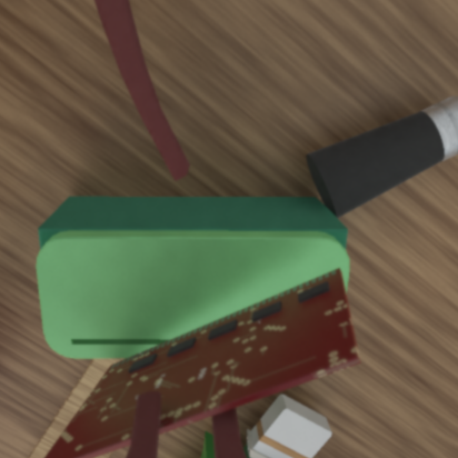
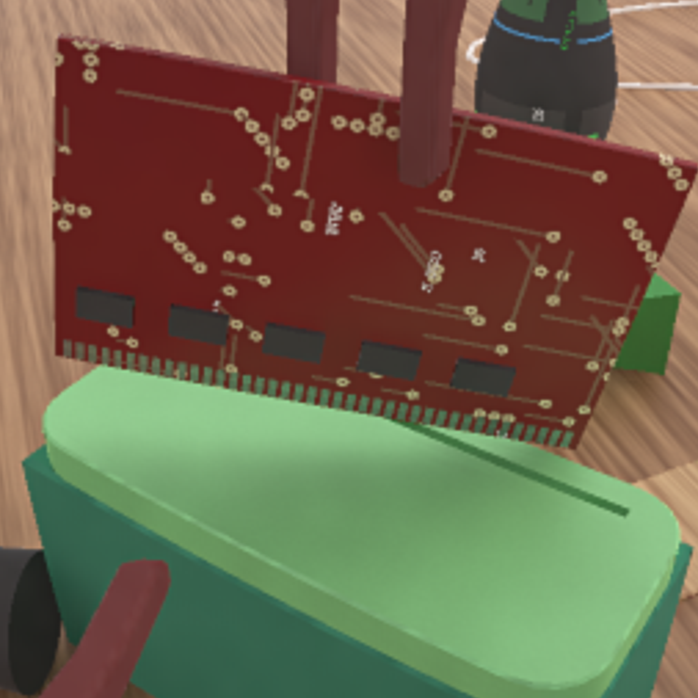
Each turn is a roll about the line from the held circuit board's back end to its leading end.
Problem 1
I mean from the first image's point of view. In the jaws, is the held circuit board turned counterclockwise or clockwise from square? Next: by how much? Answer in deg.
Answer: 29° counterclockwise
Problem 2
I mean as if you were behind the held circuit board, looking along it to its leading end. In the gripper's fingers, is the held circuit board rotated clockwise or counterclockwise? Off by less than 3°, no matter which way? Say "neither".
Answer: counterclockwise
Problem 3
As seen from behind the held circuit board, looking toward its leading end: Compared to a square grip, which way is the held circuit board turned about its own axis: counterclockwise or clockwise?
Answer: counterclockwise
